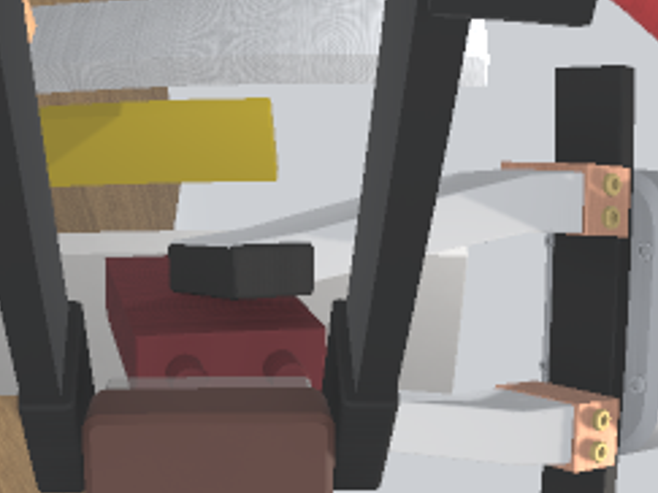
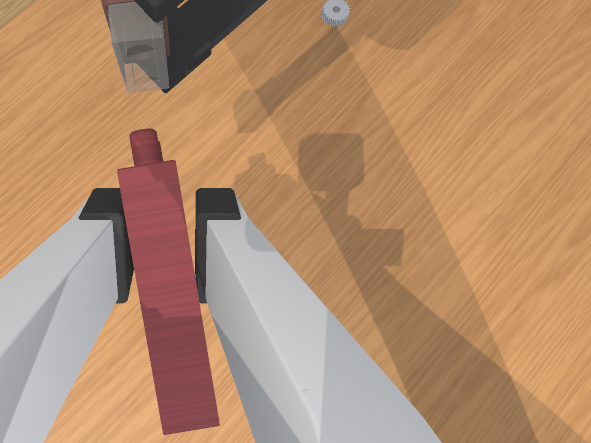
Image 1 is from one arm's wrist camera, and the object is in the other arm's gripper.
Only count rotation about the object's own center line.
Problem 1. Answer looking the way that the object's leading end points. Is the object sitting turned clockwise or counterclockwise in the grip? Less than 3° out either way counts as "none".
none
